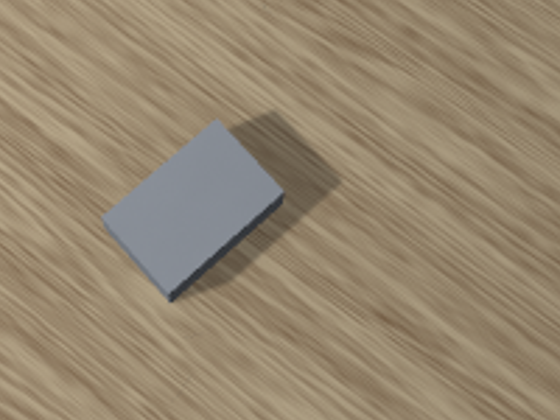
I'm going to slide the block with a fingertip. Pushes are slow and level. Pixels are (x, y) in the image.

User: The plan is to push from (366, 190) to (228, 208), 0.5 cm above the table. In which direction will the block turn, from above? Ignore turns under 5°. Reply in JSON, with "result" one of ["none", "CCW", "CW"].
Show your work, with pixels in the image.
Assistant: In the image, it goes mostly left.
The center of mass is at (193, 210).
The push's line passes through the center of mass.
Pushing left, through the center of mass, slides it with almost no turn.
Answer: {"result": "none"}
